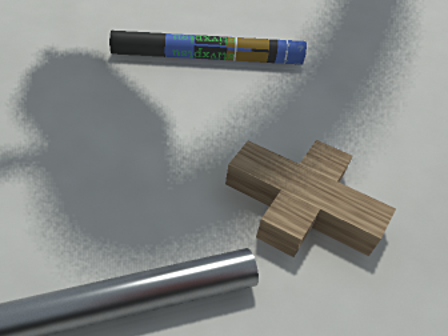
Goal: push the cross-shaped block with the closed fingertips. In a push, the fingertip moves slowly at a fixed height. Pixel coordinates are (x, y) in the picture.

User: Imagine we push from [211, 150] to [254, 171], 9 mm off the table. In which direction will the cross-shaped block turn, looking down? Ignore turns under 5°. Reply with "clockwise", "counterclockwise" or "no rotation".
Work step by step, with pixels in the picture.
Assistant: In the picture, it goes mostly right.
The center of mass is at [305, 195].
The push's line passes through the center of mass.
Pushing right, through the center of mass, slides it with almost no turn.
Answer: no rotation
